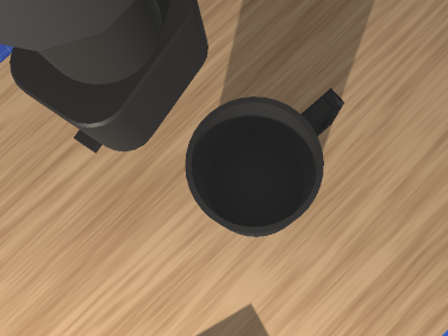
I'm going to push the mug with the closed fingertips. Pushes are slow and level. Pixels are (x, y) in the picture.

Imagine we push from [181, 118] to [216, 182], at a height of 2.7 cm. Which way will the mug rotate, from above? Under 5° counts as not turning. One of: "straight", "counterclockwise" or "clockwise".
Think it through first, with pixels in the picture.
In the picture, it goes mostly down.
The center of mass is at [262, 170].
The push's line passes left of the center of mass.
Pushing down, left of the center of mass, turns it counterclockwise.
Answer: counterclockwise
